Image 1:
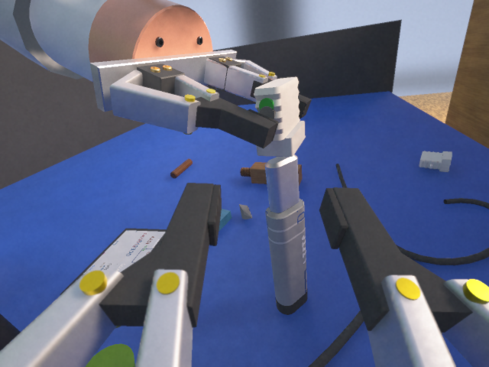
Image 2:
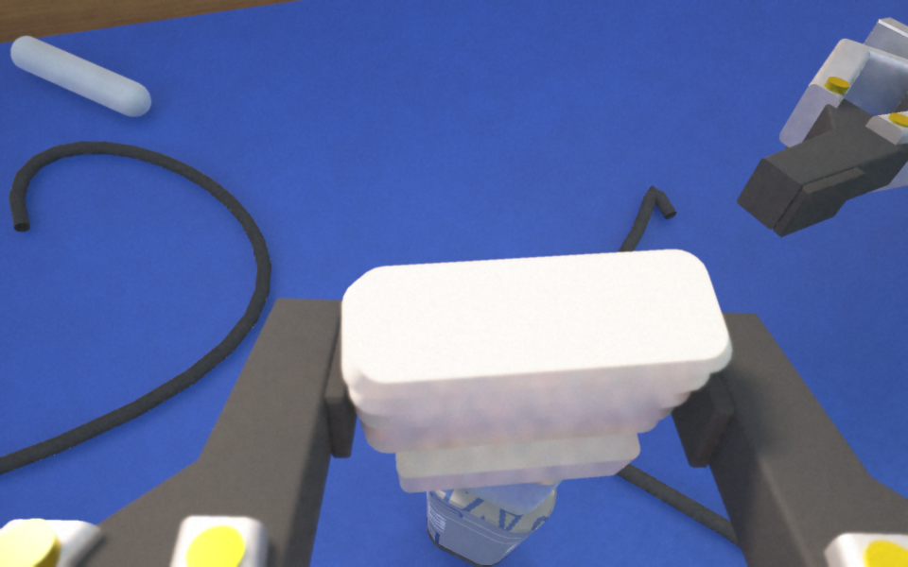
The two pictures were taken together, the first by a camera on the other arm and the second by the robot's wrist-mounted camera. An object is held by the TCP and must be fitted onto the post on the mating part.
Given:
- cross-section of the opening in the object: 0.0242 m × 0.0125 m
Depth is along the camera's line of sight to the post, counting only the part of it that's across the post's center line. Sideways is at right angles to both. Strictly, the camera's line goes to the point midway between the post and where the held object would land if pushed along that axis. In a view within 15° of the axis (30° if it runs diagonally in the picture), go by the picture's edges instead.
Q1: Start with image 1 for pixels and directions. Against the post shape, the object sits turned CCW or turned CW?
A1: CCW
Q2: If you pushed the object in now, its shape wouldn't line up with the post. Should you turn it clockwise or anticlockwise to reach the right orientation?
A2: Turn it clockwise.
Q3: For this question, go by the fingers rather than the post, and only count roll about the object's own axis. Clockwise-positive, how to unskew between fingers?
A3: +6°
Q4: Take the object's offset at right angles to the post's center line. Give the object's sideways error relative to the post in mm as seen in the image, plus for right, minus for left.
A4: +1 mm
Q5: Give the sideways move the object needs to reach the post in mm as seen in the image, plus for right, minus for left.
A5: -1 mm
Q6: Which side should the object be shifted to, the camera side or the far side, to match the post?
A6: The camera side, 1 mm.
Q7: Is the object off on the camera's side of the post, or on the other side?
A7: the other side
